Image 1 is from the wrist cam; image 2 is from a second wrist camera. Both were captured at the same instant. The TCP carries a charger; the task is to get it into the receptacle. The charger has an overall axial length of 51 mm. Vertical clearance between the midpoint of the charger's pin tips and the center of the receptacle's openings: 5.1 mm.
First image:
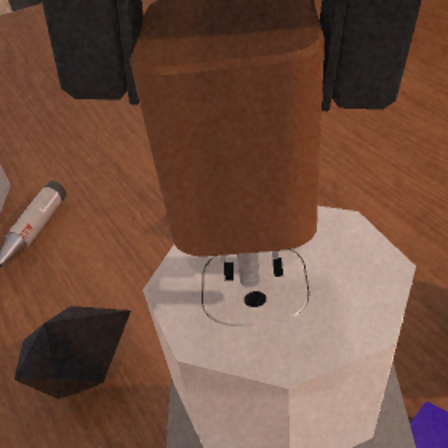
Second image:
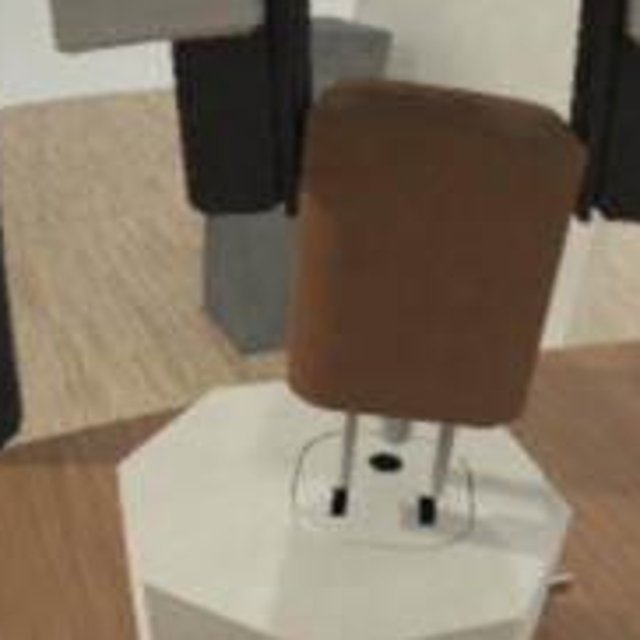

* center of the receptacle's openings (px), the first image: (254, 282)
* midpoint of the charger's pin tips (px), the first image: (249, 265)
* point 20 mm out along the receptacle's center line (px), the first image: (248, 214)
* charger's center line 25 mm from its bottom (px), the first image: (240, 170)
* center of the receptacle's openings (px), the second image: (384, 484)
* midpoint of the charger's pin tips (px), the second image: (393, 459)
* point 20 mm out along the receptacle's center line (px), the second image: (401, 366)
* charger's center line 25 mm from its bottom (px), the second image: (417, 301)
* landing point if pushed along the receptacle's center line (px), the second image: (389, 487)
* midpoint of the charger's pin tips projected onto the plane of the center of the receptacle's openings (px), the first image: (251, 281)

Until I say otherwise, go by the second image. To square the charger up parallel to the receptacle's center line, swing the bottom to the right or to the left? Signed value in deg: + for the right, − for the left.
0

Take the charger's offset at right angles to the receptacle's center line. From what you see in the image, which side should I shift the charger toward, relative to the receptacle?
The left

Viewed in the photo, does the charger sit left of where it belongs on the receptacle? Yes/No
No

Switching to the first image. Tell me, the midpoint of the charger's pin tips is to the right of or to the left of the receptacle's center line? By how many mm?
left, 0.7 mm

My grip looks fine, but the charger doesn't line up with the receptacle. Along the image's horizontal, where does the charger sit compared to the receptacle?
To the left of it.
